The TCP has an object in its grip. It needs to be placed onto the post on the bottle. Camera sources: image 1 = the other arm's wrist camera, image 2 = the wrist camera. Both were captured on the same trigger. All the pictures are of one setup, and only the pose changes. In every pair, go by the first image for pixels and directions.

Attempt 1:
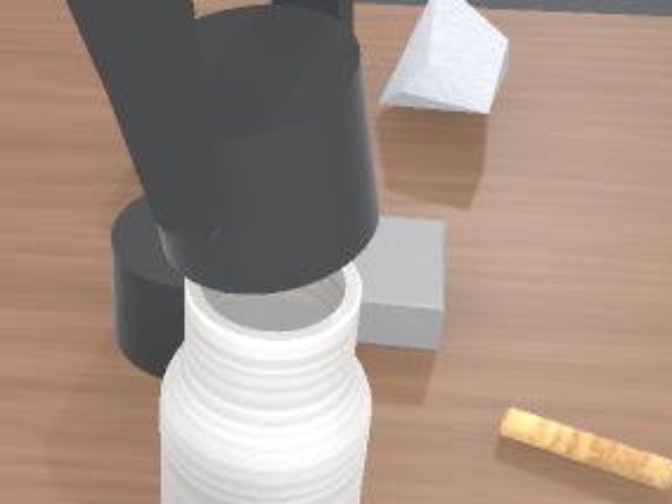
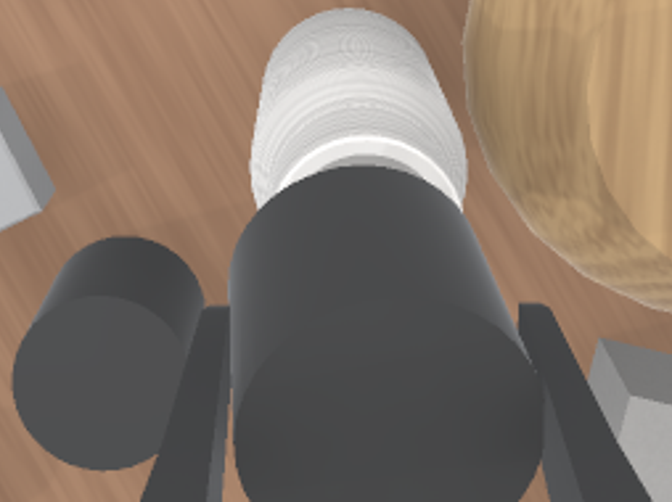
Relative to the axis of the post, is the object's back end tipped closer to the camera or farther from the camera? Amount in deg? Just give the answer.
0°

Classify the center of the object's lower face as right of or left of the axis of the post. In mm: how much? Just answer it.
0.9 mm left

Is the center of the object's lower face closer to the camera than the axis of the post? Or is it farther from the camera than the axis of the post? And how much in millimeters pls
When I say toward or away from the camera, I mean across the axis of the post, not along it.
2.3 mm farther

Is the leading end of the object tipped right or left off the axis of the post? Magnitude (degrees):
11° right
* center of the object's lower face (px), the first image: (269, 222)
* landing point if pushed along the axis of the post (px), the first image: (266, 269)

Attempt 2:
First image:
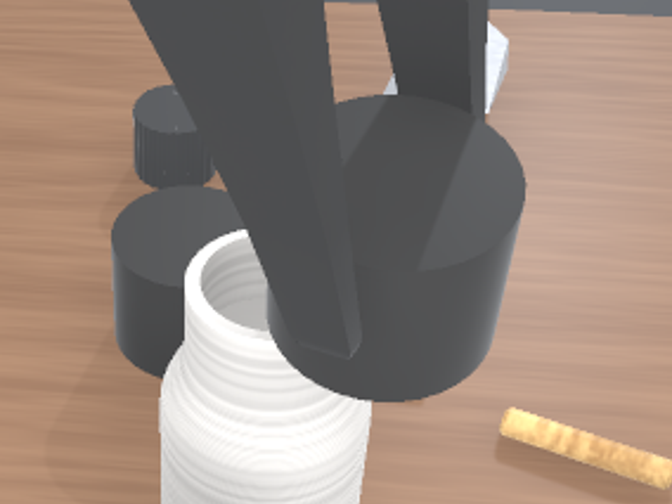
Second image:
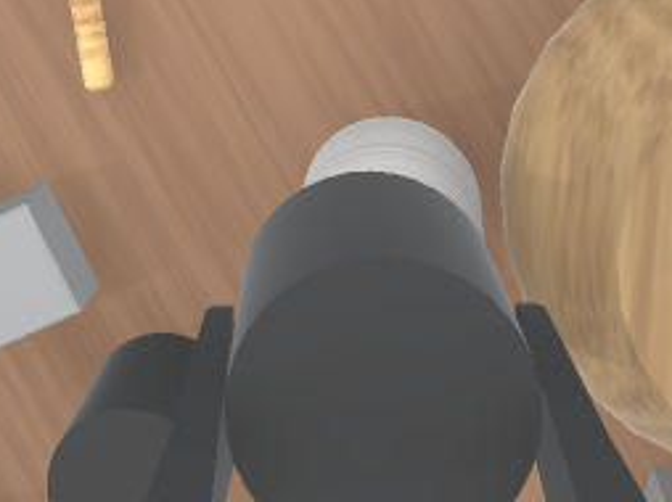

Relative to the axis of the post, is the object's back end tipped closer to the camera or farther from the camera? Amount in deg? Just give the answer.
7° closer

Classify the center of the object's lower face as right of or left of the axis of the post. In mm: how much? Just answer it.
13.3 mm right

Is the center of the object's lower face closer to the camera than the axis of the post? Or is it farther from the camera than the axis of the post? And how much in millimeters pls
6.7 mm closer

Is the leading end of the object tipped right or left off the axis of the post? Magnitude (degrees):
1° right
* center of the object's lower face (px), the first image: (379, 313)
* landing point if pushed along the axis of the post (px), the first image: (377, 328)
